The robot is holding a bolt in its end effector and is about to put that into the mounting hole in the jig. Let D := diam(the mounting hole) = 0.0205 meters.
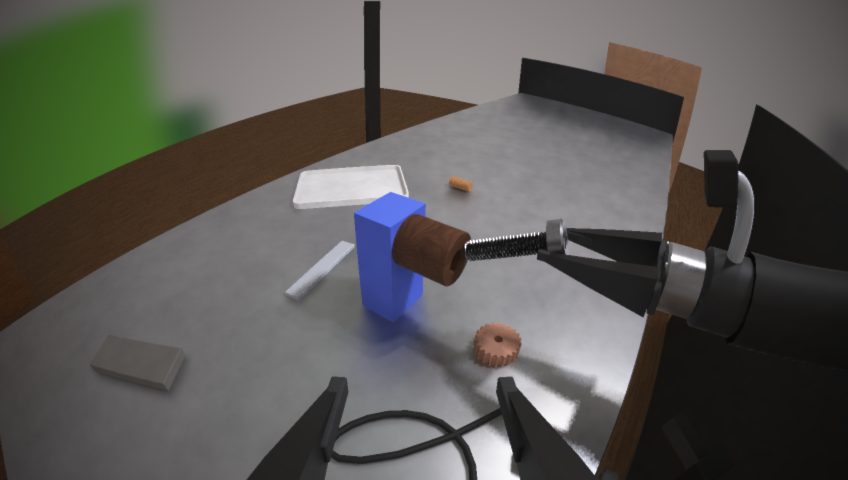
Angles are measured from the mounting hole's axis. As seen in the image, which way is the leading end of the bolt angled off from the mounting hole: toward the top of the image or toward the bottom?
bottom
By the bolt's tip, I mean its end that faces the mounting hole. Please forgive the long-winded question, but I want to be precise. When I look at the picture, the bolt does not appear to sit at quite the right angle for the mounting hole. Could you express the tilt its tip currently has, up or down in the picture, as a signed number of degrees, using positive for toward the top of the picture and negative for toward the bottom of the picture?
-25.2°
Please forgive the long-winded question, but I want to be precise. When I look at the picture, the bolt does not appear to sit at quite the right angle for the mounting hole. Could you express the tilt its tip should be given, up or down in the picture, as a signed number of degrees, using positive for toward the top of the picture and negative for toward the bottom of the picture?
+25.2°
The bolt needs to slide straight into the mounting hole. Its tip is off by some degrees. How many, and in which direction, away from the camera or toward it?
5.1 degrees, away from the camera.
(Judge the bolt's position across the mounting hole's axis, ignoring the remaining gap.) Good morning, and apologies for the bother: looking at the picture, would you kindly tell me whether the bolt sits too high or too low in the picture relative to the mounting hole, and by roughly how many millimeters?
Too high, by 12 mm
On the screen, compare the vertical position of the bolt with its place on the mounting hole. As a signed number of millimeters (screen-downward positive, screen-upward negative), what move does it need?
+12 mm
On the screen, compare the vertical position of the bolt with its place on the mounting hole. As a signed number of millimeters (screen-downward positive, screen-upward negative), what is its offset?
-12 mm
